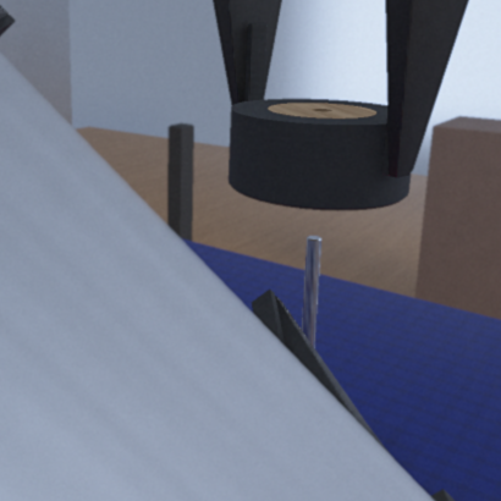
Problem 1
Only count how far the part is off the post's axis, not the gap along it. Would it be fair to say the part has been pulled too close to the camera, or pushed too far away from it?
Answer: pushed
